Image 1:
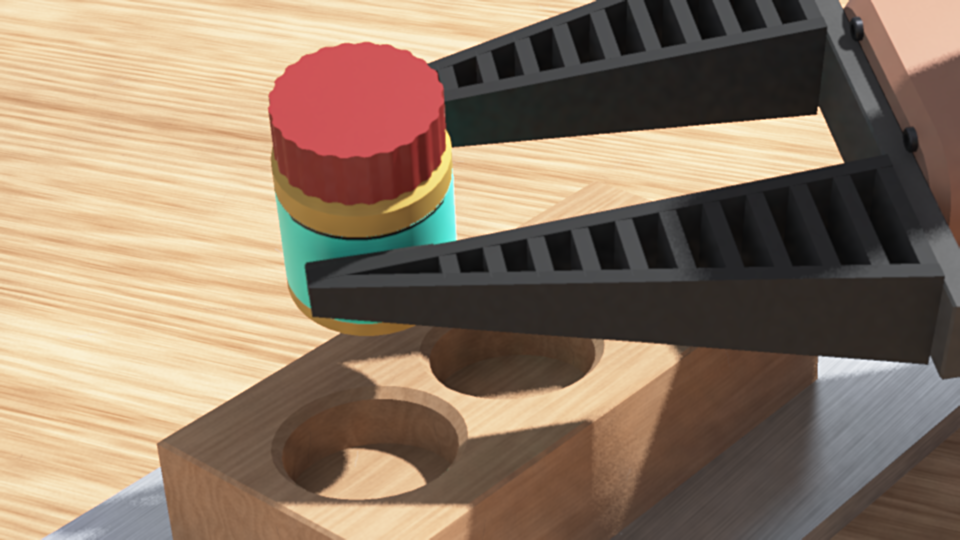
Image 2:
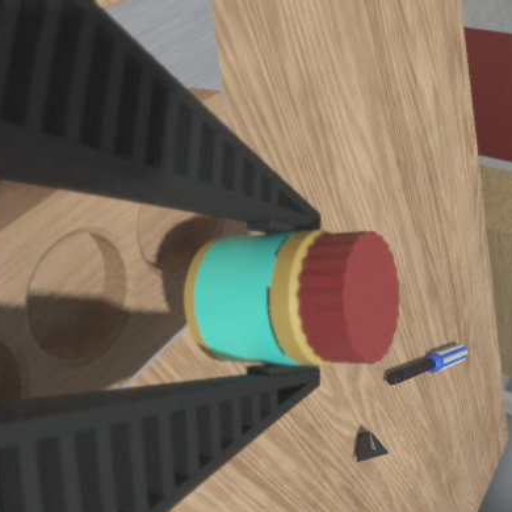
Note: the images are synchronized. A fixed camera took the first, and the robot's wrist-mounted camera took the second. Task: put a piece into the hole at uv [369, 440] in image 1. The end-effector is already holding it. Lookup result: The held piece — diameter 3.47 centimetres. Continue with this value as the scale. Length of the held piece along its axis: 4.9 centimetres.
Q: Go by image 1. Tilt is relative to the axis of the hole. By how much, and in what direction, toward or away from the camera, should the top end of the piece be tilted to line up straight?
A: 15.8° away from the camera
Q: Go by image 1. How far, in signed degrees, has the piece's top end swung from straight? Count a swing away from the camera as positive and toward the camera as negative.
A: -15.8°
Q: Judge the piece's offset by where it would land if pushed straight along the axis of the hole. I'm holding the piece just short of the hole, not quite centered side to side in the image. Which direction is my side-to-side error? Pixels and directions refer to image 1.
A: Rightward.
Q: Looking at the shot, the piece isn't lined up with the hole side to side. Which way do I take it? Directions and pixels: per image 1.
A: Left
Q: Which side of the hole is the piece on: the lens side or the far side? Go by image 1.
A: the far side
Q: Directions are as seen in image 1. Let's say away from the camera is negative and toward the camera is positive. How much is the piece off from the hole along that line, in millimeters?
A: -19.6 mm
